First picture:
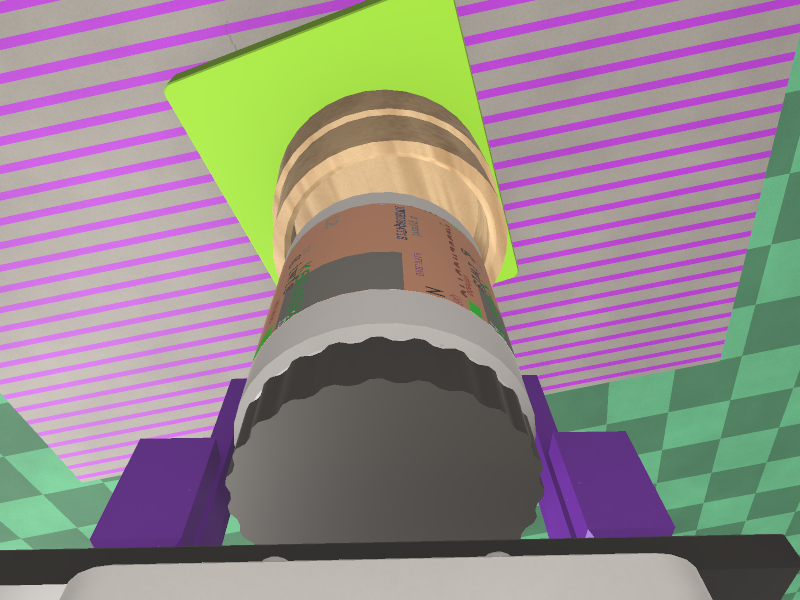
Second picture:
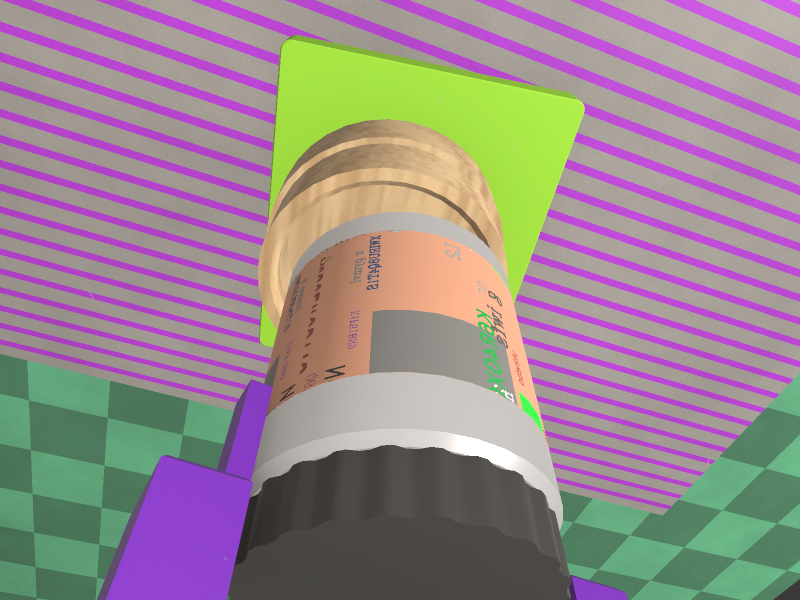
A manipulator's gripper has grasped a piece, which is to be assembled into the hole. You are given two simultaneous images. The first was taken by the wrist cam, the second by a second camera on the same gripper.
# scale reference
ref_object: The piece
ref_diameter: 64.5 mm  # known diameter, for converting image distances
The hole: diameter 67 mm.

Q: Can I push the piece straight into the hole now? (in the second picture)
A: Not yet. Tilt the piece's tail end 7° toward the camera, pivoting on its leading end. Shift the piece 5 mm left and 2 mm away from the camera. Then guide it straight in.

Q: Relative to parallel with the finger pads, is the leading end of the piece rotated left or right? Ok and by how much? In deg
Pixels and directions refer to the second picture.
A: 0°
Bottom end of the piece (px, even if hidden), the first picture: (384, 285)
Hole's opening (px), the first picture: (391, 253)
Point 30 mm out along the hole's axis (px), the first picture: (400, 308)
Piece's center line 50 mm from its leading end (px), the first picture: (385, 386)
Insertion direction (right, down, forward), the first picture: [-0.09, -0.60, 0.79]
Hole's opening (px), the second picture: (383, 288)
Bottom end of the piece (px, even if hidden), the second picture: (398, 303)
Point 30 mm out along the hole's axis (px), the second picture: (379, 346)
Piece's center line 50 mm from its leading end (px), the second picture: (398, 445)
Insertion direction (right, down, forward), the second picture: [0.01, -0.54, 0.84]
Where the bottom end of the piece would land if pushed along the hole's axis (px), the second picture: (399, 282)
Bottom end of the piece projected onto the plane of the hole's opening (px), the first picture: (382, 264)

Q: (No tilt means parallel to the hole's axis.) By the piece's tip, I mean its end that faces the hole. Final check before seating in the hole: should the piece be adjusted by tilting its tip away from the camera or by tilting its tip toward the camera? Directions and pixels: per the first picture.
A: It should be adjusted by tilting its tip 6° toward the camera.
